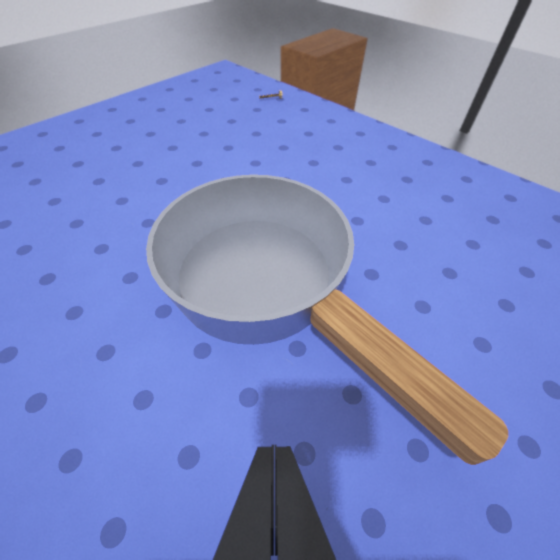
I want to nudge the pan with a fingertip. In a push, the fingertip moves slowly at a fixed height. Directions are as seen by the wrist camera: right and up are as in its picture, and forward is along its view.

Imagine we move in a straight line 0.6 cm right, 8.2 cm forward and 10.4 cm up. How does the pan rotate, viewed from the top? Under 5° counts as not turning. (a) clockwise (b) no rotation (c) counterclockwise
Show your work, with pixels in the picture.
The push goes from (274, 456) to (284, 237).
In the picture, it goes mostly up.
The center of mass is at (260, 267). Projected to the push's height, it's at (259, 246).
The push's line passes right of the center of mass.
Pushing up, right of the center of mass, turns it counterclockwise.
Answer: c

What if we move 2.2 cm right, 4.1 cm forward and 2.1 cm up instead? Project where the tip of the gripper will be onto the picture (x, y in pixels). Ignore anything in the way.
(315, 378)

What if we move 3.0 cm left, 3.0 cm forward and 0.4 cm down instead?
(218, 432)

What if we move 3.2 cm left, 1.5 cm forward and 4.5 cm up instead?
(206, 344)

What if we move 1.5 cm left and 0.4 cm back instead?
(238, 461)
